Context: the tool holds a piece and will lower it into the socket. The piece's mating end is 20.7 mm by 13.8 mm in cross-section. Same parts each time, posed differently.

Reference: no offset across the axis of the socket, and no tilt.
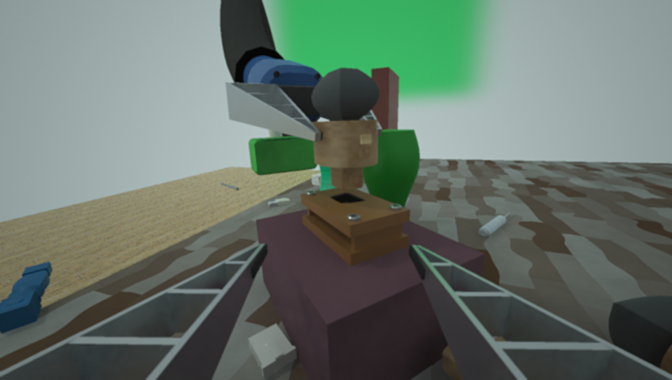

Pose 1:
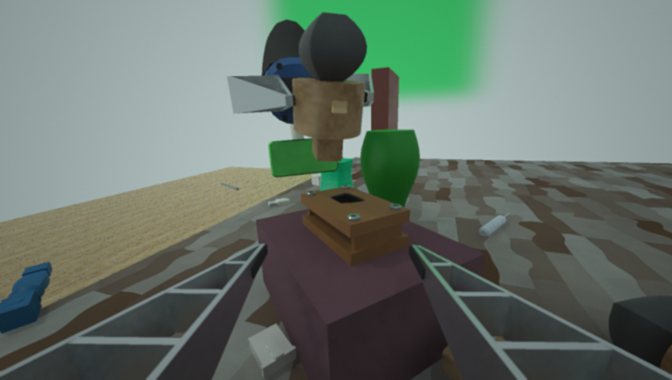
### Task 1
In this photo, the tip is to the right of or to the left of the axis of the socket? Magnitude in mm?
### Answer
11.0 mm left

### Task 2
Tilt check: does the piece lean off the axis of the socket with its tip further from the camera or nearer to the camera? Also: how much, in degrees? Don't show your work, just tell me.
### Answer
10° further

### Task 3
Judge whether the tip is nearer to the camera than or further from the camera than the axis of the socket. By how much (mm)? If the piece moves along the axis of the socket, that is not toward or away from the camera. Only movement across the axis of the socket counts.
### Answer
10.2 mm nearer

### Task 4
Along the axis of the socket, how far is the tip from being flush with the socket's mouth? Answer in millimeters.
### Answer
28.6 mm

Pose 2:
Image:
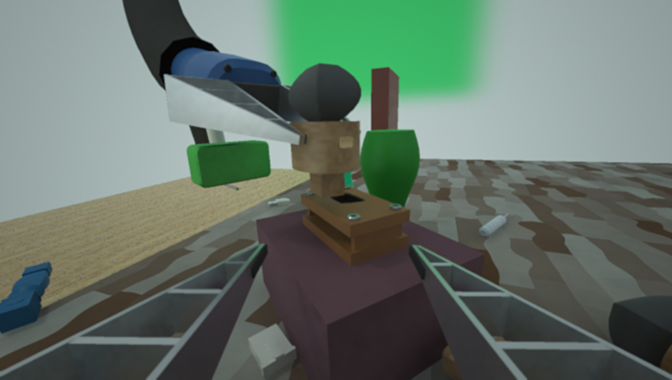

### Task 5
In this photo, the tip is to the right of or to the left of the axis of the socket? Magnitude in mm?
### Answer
12.0 mm left

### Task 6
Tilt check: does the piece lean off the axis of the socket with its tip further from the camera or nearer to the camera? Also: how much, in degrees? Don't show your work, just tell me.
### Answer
0°

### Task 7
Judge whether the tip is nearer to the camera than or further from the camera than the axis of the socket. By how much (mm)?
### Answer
13.4 mm nearer

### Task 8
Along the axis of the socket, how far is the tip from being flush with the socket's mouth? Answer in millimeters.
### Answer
8.0 mm

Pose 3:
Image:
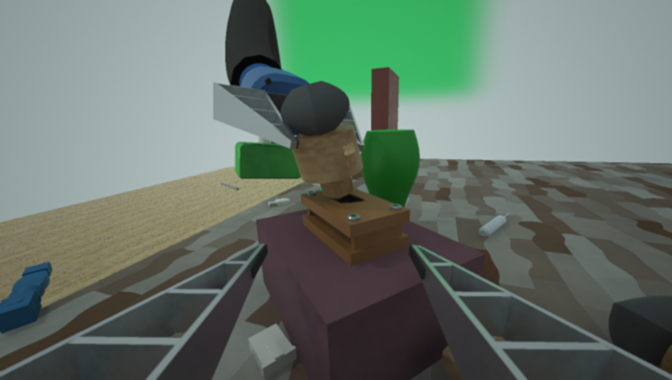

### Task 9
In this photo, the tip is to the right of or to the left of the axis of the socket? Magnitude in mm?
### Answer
5.4 mm left

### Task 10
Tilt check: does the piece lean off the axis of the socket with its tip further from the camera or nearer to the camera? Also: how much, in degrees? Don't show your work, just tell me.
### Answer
7° further

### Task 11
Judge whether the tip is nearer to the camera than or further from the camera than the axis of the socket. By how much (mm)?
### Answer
3.1 mm further

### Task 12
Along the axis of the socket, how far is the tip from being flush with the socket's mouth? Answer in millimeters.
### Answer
2.9 mm

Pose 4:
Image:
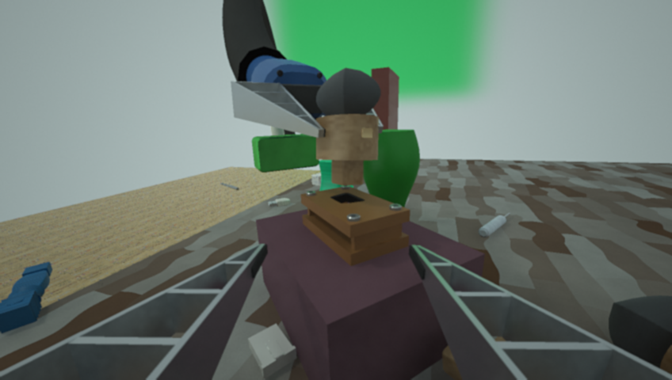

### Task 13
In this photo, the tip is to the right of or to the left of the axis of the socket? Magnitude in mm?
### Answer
0.1 mm right

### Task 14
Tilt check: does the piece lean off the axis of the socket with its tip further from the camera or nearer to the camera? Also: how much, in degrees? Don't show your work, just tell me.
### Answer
7° nearer

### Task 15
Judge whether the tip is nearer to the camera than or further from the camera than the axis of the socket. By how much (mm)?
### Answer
2.0 mm further

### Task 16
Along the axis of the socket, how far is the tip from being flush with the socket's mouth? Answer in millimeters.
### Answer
9.2 mm

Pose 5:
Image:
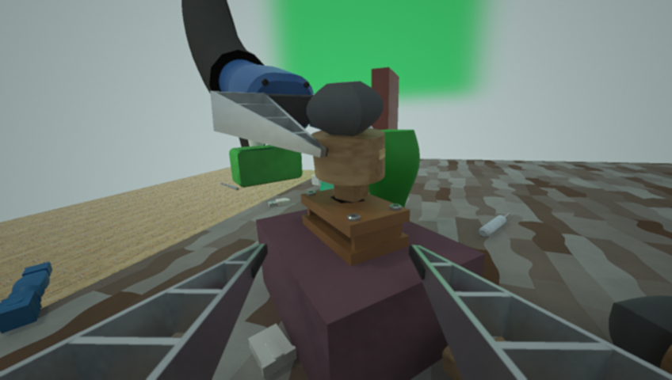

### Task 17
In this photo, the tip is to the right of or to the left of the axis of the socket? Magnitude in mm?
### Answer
2.5 mm right

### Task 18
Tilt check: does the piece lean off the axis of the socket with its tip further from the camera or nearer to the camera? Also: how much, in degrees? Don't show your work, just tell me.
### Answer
9° further

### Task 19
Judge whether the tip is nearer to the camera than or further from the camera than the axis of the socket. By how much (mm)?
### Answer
0.5 mm nearer

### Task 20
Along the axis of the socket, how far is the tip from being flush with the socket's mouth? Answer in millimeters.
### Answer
1.4 mm

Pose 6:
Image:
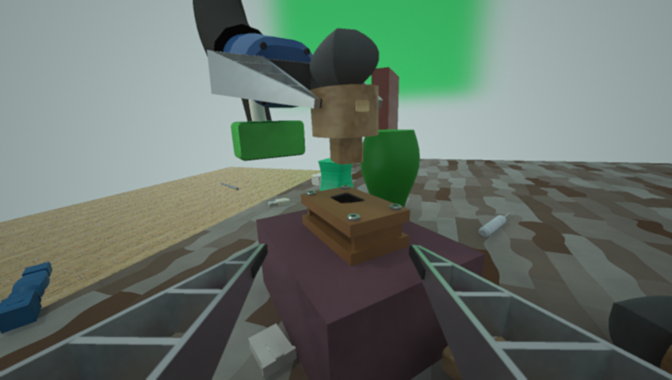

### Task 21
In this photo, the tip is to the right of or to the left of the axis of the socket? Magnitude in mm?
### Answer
0.1 mm right

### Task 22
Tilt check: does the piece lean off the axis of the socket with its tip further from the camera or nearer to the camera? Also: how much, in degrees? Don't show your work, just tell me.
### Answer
1° further

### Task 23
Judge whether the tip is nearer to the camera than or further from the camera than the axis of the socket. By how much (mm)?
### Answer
6.0 mm nearer

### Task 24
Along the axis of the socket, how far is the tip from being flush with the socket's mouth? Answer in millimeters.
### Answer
24.6 mm

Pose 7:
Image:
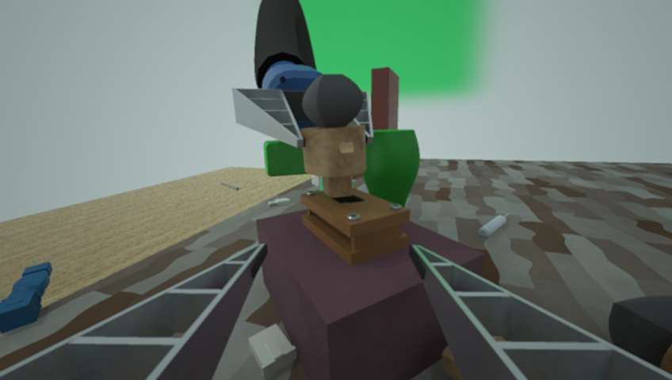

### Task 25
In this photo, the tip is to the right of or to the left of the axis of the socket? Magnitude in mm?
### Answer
5.8 mm left

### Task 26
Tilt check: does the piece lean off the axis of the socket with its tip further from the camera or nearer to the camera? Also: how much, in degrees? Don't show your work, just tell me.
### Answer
1° further

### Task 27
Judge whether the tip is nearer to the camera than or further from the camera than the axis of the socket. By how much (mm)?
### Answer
3.5 mm nearer

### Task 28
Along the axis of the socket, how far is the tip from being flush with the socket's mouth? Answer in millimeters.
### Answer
4.8 mm
